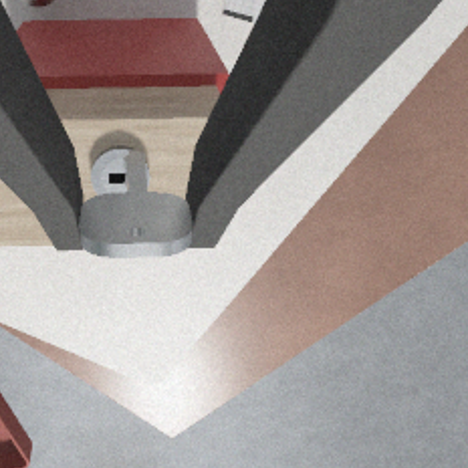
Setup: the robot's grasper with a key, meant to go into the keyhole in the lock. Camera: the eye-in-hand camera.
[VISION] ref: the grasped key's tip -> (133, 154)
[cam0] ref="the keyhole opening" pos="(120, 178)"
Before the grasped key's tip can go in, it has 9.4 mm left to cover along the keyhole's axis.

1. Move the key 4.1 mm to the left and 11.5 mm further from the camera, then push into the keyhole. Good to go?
Yes. It's already straight, so go ahead.
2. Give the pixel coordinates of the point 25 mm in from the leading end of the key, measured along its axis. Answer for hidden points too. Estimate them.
(134, 189)
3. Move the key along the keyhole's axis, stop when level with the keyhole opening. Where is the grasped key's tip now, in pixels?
(133, 143)
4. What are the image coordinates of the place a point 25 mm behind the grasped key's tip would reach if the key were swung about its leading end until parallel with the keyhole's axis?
(134, 189)
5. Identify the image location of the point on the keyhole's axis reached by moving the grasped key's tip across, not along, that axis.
(120, 190)
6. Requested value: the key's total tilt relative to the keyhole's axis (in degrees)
0
